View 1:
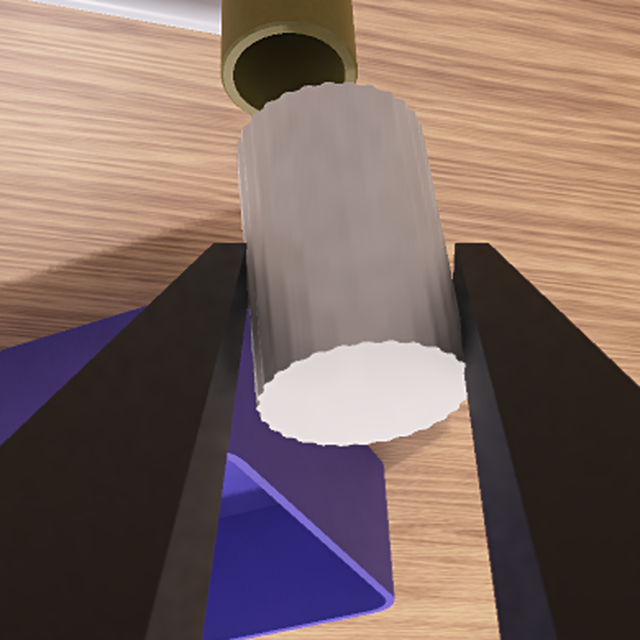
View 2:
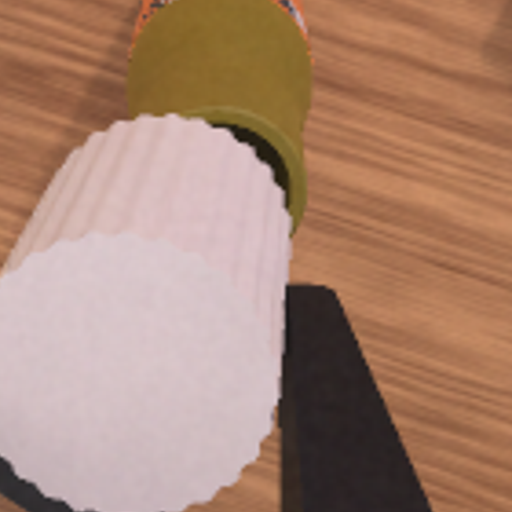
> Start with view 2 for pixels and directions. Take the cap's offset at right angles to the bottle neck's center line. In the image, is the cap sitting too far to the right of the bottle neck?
No
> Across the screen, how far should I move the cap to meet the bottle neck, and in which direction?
4.3 mm to the right
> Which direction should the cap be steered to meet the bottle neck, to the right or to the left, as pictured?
It should be steered to the right.
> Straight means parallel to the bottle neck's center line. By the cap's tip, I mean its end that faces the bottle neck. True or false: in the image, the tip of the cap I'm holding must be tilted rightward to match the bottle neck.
False
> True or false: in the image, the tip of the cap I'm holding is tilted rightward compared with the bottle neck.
True
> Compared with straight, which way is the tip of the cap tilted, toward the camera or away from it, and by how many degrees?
Away from the camera, 3°
